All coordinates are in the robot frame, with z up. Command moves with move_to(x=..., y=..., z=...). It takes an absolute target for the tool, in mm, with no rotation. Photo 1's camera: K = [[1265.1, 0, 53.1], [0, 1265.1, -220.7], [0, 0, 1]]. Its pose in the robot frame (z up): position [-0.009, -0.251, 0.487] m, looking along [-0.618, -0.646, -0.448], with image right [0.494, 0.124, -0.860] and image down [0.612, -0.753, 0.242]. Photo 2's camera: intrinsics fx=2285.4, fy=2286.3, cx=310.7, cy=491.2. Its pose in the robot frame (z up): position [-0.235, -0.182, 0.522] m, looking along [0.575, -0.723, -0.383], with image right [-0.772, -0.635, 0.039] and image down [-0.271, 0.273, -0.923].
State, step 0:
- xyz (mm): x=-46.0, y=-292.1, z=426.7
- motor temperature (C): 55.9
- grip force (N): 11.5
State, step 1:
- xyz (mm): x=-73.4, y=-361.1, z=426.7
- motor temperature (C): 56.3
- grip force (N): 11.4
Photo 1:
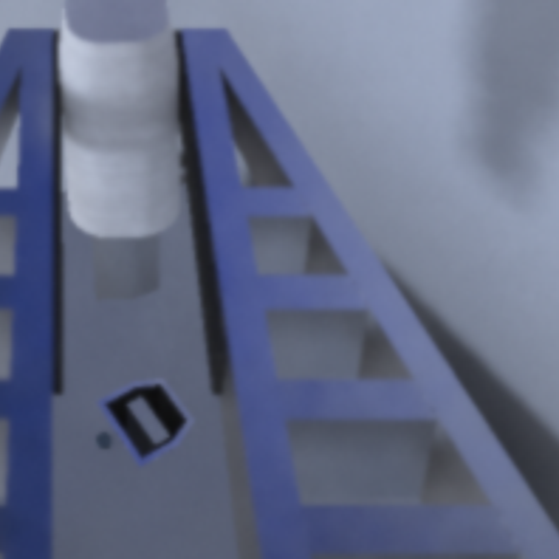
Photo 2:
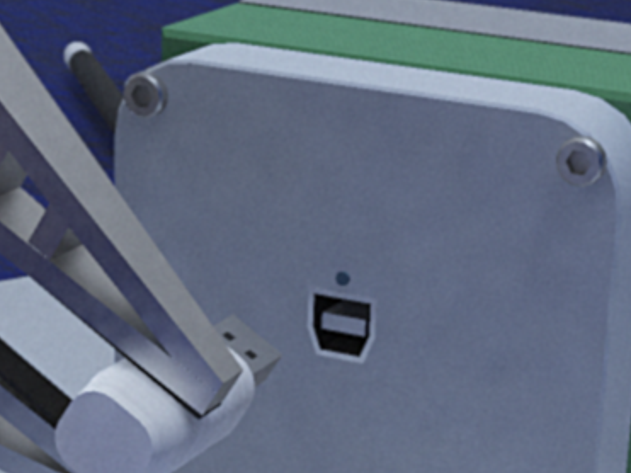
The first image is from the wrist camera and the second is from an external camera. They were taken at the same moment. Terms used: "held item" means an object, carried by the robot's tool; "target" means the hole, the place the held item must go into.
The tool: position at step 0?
x=-46.0, y=-292.1, z=426.7
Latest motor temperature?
56.3 C
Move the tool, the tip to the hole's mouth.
move_to(x=-66.3, y=-389.5, z=422.3)
